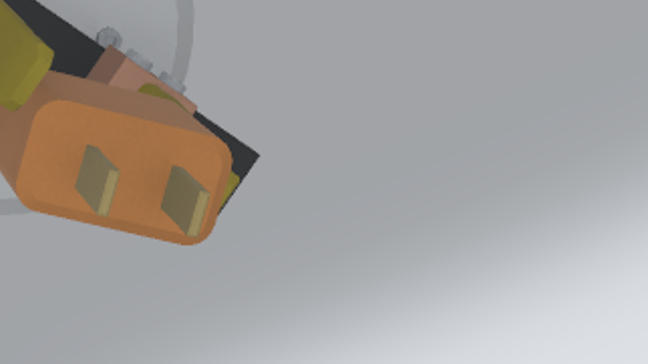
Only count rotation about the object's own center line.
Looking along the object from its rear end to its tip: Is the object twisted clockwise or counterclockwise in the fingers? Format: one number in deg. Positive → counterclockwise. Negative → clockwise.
-20
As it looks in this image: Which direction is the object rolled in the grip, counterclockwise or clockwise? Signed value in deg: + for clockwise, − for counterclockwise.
-20
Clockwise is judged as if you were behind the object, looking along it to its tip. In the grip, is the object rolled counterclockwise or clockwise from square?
clockwise
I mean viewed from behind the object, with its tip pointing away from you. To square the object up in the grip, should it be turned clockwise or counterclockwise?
counterclockwise
